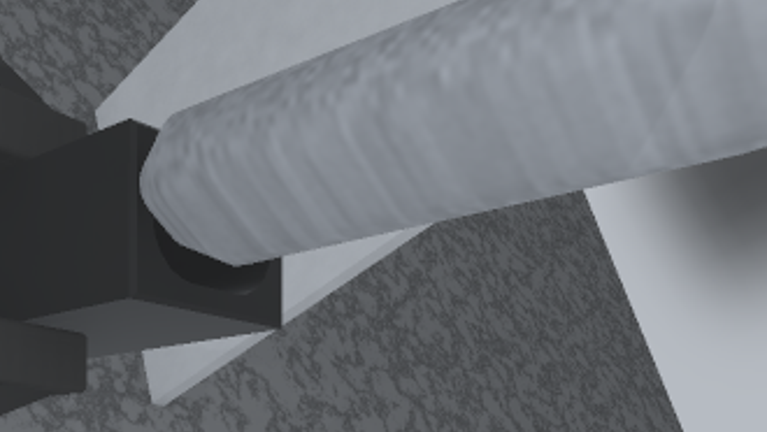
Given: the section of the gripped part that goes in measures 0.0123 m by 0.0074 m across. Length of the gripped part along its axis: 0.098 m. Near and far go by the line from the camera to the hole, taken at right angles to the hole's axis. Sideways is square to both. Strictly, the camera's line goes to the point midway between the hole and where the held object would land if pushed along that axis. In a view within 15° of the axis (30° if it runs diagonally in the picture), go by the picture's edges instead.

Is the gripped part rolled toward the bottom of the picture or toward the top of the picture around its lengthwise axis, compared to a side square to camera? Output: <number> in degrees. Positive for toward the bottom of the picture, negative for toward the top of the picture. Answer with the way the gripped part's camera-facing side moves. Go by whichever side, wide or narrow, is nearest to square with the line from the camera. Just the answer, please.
35.1
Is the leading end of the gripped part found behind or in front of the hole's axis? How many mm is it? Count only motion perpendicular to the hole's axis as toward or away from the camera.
In front, 4 mm
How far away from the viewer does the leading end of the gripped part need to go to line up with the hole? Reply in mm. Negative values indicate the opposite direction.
4
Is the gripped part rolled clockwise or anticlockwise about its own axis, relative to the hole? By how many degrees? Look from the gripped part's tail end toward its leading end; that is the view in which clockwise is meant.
Clockwise, 32.0°
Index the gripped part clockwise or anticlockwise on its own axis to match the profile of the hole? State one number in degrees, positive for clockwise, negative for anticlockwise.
-32.0
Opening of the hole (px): (215, 231)
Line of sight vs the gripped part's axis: 48.7°
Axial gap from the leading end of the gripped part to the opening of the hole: 0 mm
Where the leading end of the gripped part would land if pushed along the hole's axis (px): (171, 203)
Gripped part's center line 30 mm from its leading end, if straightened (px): (590, 75)
